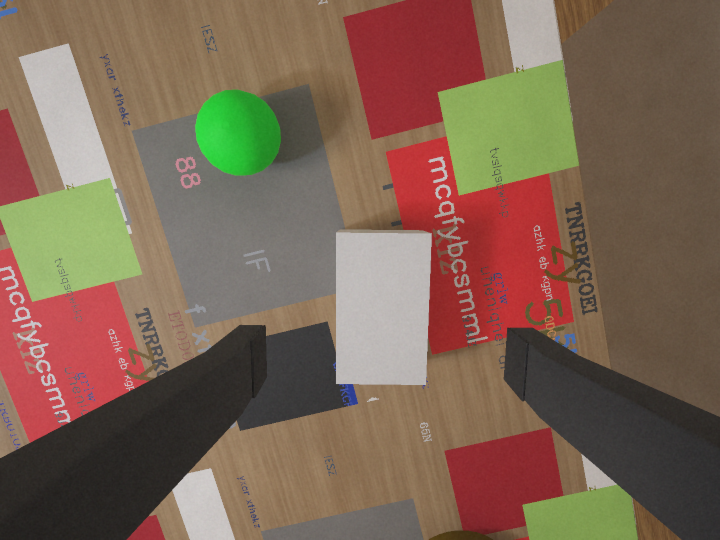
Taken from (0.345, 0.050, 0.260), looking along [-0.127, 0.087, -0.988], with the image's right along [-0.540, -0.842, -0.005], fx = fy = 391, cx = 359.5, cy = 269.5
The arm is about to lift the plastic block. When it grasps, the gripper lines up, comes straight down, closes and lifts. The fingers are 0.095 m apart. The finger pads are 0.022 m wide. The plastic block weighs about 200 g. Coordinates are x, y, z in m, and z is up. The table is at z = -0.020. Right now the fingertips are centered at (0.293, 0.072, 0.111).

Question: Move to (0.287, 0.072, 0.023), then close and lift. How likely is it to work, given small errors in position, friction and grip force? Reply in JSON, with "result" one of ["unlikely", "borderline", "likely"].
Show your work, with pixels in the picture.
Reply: Open fingertips: (305, 308) and (458, 309)
Their height above the table: 0.043 m
Way in: clear.
Between the pads: nothing. They close 0.005 m short of it.
Answer: {"result": "unlikely"}
